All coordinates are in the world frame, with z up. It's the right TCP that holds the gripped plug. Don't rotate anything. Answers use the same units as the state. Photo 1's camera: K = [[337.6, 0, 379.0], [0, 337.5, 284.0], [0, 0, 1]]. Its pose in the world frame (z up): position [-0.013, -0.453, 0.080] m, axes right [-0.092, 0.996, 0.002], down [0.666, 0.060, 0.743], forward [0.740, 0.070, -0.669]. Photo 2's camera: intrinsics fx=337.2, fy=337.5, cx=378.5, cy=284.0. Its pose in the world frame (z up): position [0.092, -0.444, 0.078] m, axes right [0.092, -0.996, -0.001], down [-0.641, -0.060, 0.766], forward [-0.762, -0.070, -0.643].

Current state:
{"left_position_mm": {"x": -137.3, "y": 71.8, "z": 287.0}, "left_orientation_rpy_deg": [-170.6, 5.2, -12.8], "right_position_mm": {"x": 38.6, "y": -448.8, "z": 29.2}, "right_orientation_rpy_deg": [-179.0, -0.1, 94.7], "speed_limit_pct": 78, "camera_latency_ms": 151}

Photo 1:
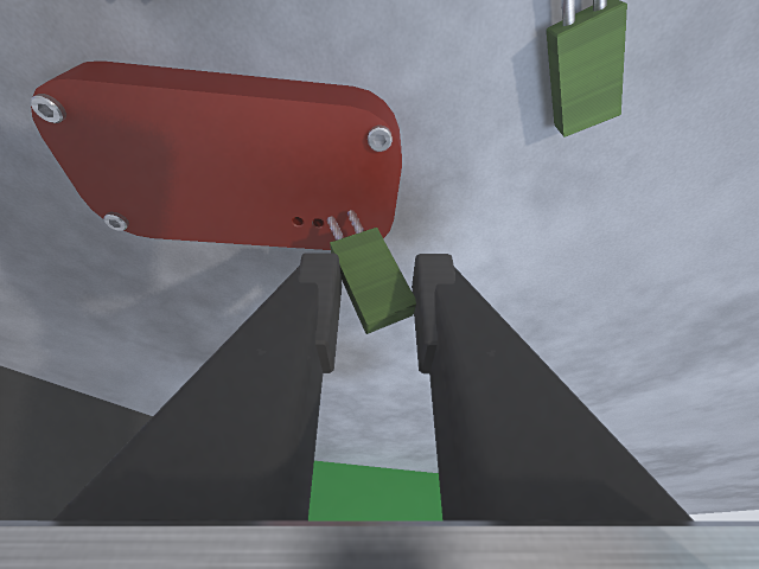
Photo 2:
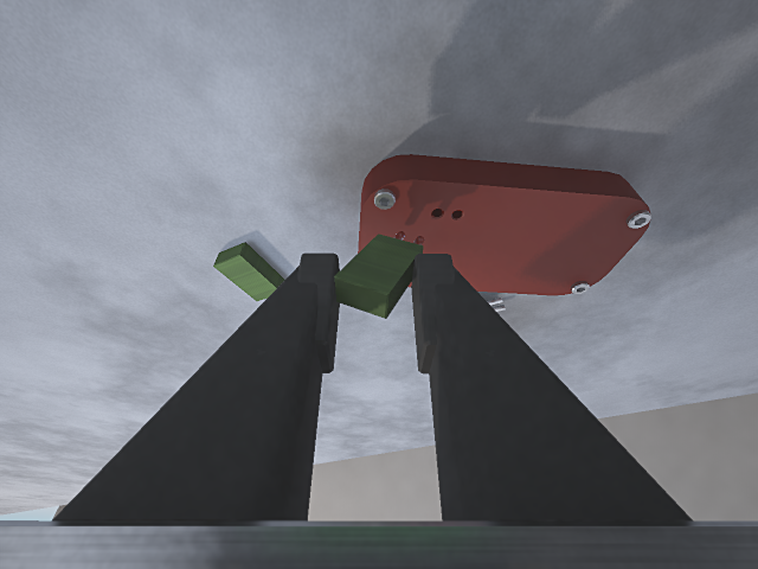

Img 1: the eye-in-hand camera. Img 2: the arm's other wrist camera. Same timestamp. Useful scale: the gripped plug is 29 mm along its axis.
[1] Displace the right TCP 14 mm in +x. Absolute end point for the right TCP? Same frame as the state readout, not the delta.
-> {"x": 52.6, "y": -448.8, "z": 29.2}
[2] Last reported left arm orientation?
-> [-170.6, 5.2, -12.8]
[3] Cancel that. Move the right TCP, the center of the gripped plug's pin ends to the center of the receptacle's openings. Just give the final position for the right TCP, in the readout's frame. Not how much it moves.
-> {"x": 43.9, "y": -457.3, "z": 25.9}
